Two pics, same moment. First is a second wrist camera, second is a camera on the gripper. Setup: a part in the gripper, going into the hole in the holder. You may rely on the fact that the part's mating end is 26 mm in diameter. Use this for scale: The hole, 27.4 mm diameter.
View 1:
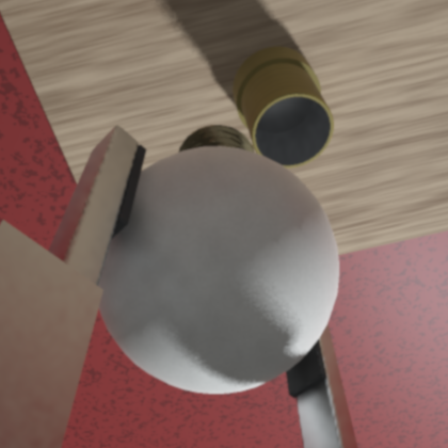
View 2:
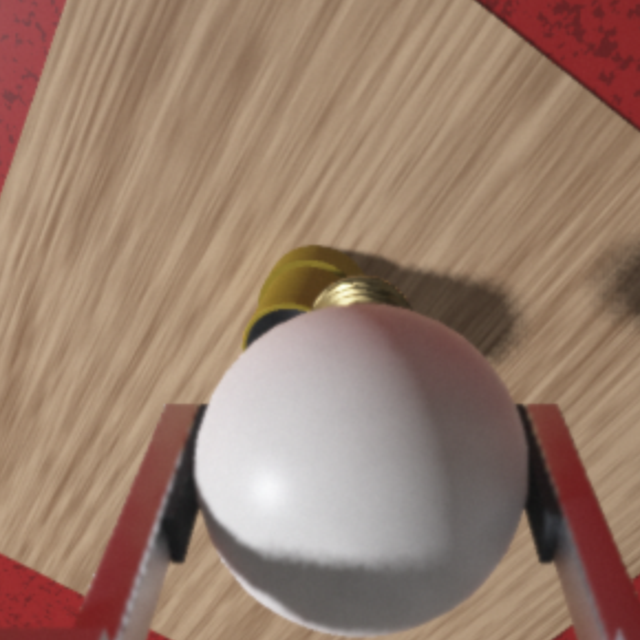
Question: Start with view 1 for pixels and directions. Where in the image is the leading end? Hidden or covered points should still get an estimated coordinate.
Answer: (216, 159)

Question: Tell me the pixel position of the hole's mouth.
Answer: (292, 132)

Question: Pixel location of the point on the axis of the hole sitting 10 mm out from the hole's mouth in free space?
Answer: (298, 146)

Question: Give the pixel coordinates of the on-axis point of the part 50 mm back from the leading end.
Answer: (216, 246)

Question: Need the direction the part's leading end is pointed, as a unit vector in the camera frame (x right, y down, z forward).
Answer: [0.00, -0.56, 0.83]

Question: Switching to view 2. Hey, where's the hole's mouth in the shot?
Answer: (293, 353)

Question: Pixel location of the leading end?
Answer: (361, 322)

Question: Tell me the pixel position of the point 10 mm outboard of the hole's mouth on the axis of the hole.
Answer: (286, 370)

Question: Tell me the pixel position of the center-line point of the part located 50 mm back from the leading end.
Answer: (361, 438)

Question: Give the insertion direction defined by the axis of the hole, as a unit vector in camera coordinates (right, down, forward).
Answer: [0.13, -0.57, 0.81]

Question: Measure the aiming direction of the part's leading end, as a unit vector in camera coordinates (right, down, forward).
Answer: [0.00, -0.56, 0.83]

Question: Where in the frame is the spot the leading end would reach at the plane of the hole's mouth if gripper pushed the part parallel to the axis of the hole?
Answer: (371, 291)

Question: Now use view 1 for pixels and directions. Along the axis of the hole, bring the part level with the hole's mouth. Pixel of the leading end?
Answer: (211, 132)

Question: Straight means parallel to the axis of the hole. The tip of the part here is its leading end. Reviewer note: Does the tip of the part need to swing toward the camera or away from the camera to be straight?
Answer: The tip needs to swing 6° toward the camera.

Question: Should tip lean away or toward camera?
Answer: toward

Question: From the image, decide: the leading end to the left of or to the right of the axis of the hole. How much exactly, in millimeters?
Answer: left, 28 mm

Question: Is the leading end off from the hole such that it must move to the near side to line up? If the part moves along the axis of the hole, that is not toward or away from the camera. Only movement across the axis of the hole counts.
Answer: no

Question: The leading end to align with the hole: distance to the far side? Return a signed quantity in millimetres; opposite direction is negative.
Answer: +10

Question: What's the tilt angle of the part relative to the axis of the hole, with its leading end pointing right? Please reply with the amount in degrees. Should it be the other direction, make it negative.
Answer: +4

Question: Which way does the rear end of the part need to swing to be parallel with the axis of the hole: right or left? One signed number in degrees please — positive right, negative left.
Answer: +4
